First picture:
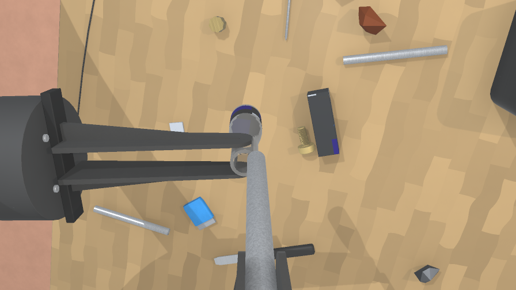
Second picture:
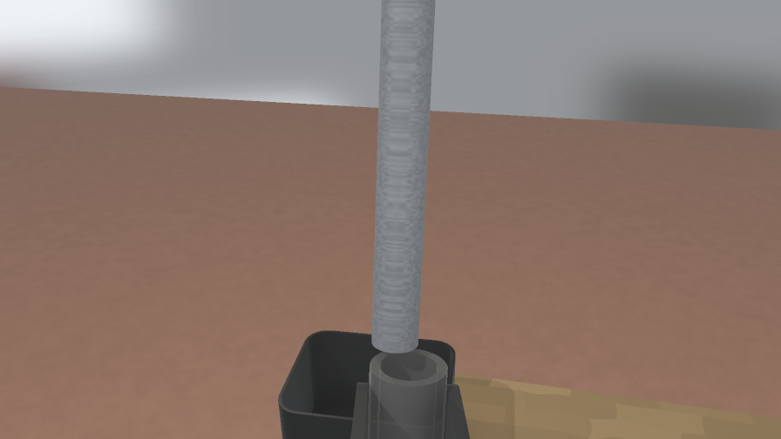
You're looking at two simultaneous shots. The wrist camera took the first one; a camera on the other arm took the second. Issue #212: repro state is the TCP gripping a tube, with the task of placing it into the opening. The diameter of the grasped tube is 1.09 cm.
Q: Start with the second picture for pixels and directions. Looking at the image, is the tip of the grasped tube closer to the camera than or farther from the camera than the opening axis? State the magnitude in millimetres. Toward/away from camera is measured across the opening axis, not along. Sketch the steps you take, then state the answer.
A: The second picture: tip at [394, 342], opening at [408, 366]
The first picture: tip at [256, 159], opening at [244, 163]
Let g be the gap along the axis, d the offset away from the second picture's camera, and s the offset to the right in the second picture
s ≈ -3.3 mm
In the second picture it looks 5.2 mm out along the axis: 0.88 g + 0.47 d + 0.01 s = 5.2
In the first picture it looks 6.9 mm across the axis (right is positive): 1.0 d + 0.04 s = 6.9
Solving: g = 2.2 mm, d = 7.0 mm
So: 7.0 mm farther
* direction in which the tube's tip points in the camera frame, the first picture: [-0.02, -0.34, 0.94]
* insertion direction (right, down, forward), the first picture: [-0.02, -0.34, 0.94]
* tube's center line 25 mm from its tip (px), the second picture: [399, 239]
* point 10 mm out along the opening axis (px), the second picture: [410, 324]
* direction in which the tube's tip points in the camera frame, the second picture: [-0.03, 0.96, 0.27]
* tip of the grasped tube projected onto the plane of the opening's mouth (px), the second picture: [394, 350]
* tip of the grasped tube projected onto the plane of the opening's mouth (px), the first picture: [256, 157]
